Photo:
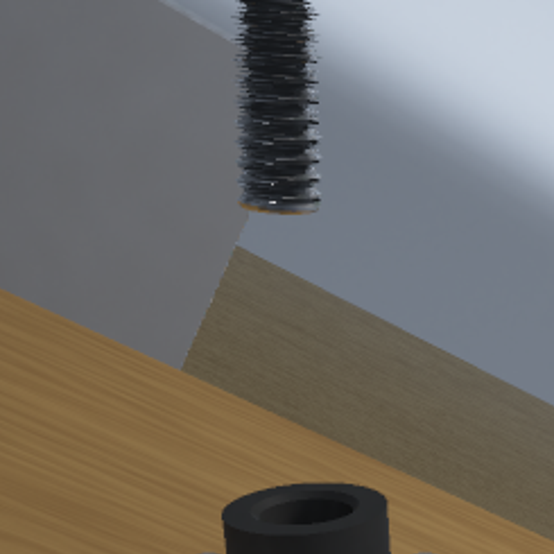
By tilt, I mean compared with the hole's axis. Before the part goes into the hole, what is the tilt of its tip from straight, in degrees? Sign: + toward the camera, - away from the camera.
-6°

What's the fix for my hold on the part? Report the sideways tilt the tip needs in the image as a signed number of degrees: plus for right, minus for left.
4°
